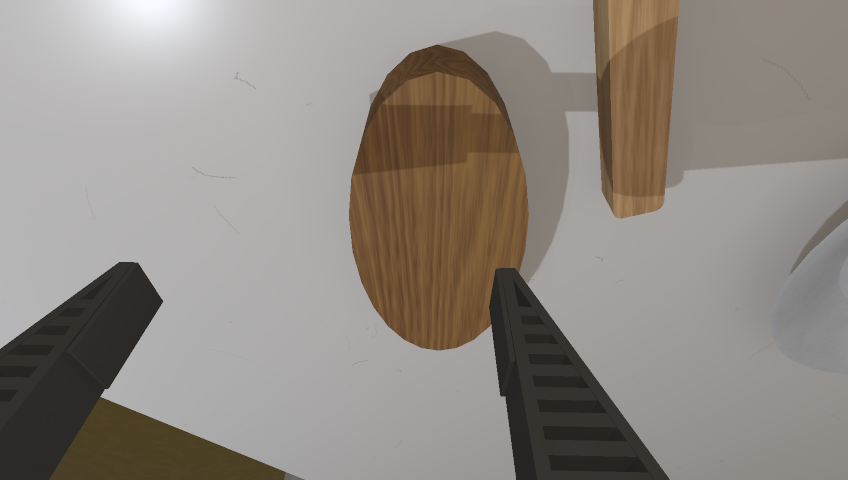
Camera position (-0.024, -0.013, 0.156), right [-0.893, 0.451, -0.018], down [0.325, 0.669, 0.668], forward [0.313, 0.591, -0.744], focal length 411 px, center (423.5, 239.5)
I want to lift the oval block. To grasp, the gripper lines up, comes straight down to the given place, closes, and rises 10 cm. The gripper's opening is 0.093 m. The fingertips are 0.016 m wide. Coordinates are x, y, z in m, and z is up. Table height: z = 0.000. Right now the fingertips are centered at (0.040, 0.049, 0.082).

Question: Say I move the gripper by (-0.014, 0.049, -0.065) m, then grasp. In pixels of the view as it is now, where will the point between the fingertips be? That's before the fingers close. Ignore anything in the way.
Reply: (441, 233)

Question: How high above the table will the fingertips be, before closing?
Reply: 0.017 m

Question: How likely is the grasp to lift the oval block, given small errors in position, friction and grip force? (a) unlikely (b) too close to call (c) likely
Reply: c
